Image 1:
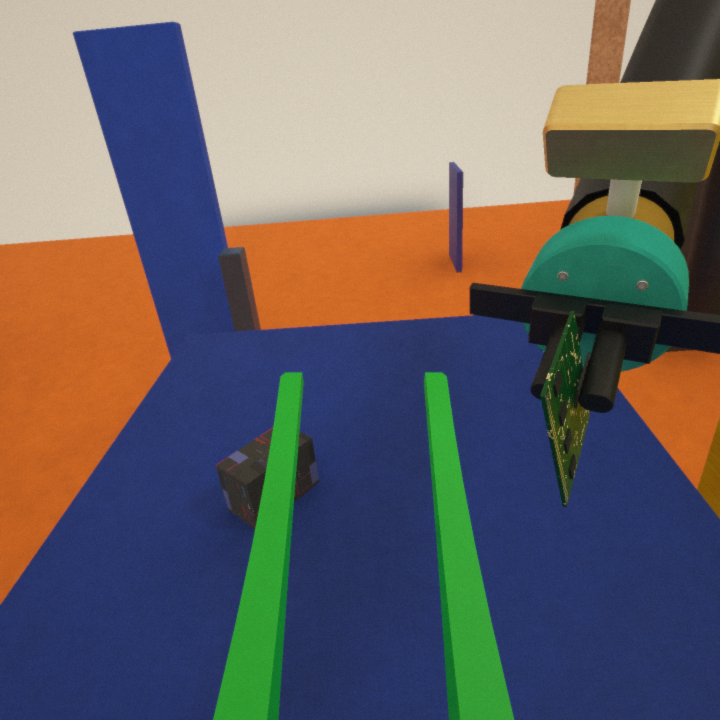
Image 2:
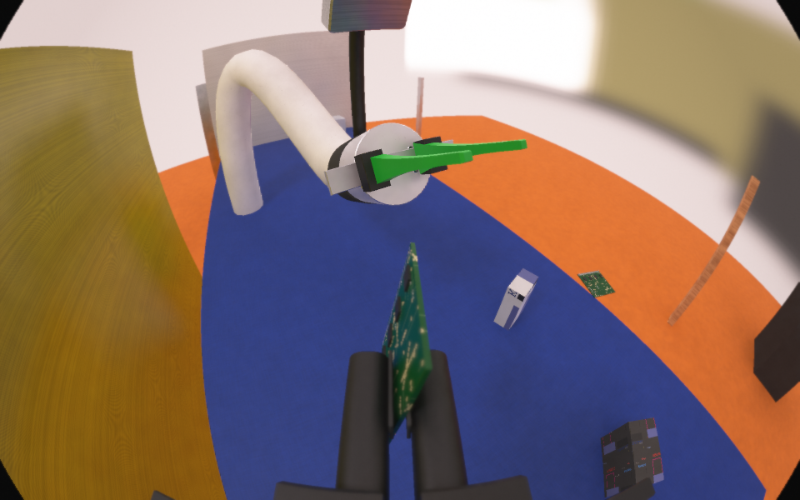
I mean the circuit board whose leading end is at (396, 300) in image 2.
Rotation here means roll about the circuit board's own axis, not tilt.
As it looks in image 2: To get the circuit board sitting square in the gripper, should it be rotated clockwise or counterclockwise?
Counterclockwise
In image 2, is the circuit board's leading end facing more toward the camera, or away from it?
Away
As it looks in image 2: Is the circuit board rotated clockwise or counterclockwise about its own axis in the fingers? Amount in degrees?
Clockwise, 13°
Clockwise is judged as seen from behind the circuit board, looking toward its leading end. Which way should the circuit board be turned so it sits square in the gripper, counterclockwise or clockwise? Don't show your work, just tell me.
Counterclockwise
